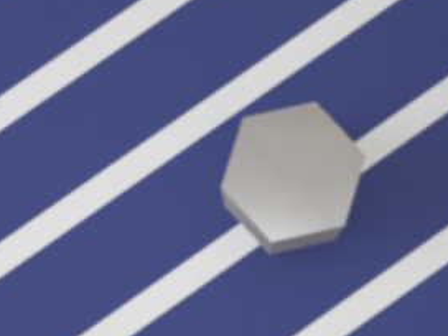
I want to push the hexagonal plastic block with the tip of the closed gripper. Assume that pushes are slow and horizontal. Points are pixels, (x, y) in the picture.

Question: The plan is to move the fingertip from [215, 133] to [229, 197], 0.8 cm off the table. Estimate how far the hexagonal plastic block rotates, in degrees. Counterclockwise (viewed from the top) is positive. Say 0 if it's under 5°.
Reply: 20
